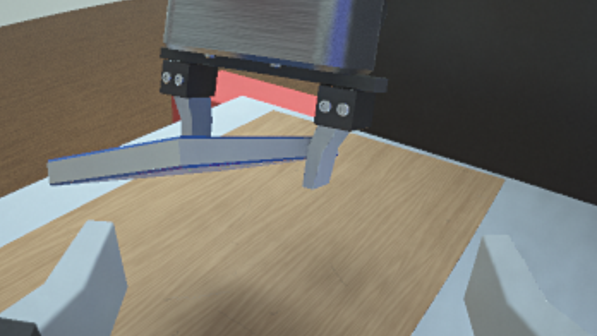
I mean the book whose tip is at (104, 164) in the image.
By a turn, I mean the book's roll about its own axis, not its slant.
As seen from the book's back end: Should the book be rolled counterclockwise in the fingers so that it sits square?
yes
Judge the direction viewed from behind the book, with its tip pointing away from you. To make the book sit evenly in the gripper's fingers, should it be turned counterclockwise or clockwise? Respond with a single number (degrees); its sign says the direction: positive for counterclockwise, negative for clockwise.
19
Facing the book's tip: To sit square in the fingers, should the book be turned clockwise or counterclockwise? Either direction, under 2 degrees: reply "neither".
clockwise
